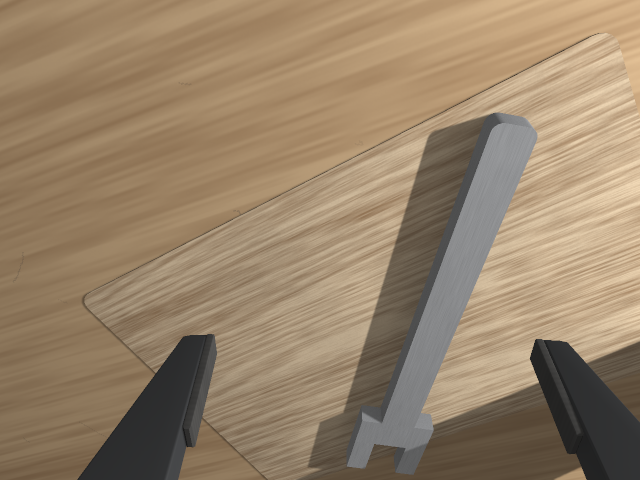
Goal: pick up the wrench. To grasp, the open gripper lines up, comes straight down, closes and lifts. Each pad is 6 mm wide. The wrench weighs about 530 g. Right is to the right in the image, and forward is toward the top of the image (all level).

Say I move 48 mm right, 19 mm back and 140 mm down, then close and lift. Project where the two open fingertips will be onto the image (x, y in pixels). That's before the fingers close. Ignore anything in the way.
(383, 150) and (538, 151)

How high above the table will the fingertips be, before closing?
6 mm

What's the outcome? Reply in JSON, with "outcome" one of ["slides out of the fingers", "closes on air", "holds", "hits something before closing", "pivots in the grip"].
{"outcome": "pivots in the grip"}
